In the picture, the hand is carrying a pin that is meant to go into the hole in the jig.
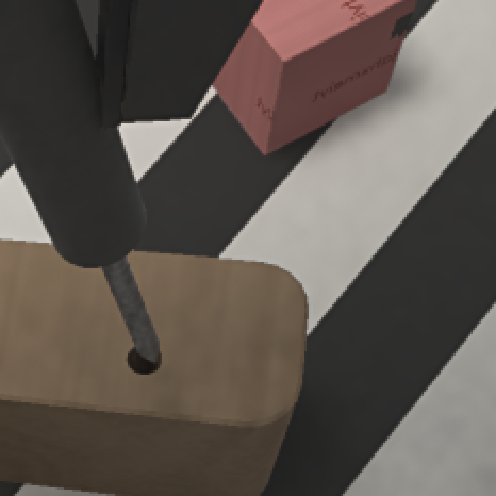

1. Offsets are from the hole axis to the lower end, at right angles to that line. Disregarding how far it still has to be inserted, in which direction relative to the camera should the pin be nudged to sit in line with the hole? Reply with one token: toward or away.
away
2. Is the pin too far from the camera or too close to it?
Too close to the camera, by 4.0 mm.
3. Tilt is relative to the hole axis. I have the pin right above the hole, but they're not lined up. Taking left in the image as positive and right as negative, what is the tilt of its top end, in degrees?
11°
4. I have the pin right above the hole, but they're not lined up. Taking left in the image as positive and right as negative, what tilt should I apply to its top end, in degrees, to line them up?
-11°
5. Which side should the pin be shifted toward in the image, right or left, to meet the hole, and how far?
Left, 1.3 mm
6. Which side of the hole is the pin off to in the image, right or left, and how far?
Right, 1.3 mm
